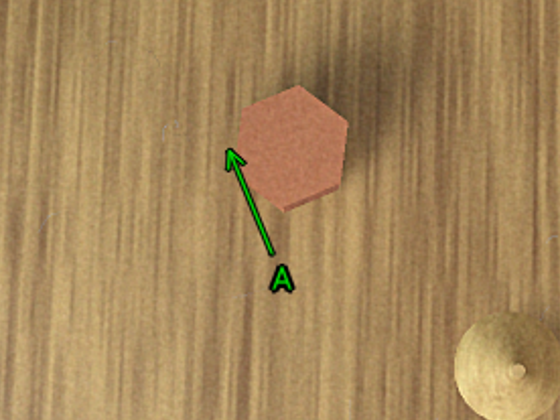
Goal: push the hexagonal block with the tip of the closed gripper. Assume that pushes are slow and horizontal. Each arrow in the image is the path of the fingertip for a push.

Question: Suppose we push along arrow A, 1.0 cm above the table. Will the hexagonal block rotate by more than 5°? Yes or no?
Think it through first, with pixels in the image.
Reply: The push goes from [272, 253] to [229, 151].
In the image, it goes mostly up.
The center of mass is at [291, 150].
The push's line passes left of the center of mass.
Pushing up, left of the center of mass, turns it clockwise.
Answer: Yes
